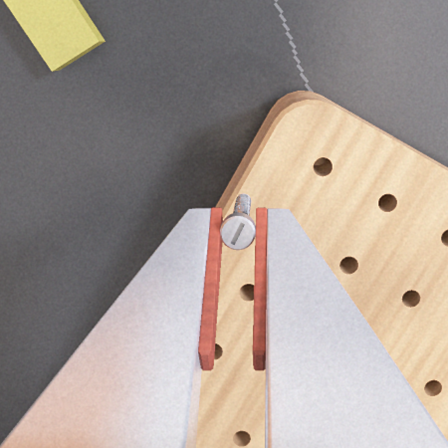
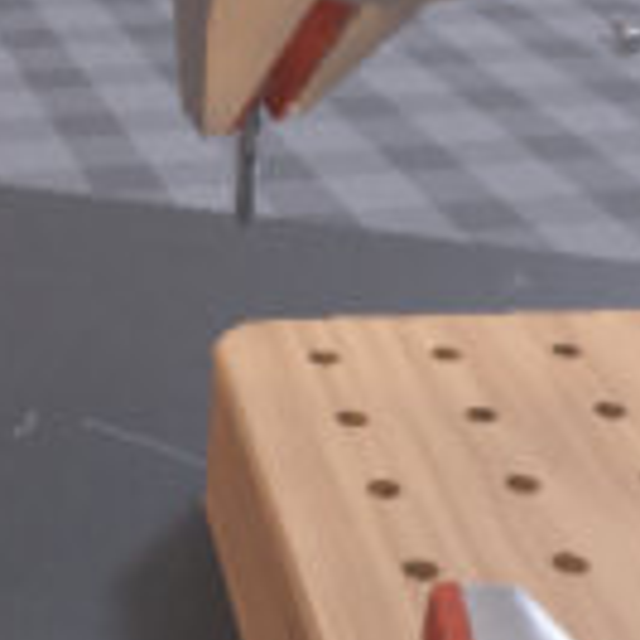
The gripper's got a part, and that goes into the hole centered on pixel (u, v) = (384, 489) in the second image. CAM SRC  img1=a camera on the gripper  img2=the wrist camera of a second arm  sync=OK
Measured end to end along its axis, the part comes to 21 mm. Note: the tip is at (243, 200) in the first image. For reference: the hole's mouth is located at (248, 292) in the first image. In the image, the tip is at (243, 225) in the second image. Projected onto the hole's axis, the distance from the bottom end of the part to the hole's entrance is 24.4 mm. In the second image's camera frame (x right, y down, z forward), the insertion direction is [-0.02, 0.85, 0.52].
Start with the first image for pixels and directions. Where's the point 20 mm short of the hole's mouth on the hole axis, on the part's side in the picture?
(247, 330)

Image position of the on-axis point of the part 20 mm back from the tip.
(237, 231)

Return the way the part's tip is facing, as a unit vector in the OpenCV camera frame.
[0.00, -0.20, 0.98]

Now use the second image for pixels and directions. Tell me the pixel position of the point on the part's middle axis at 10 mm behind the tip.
(247, 150)

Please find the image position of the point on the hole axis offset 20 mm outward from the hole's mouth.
(402, 342)

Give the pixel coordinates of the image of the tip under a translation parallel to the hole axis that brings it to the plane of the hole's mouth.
(232, 395)

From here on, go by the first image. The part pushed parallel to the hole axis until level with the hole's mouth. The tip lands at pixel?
(245, 173)

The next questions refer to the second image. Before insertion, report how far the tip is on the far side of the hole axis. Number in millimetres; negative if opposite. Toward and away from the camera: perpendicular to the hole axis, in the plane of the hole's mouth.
20.7

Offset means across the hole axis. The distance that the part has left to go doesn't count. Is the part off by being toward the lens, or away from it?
Away from the lens, 20.7 mm.
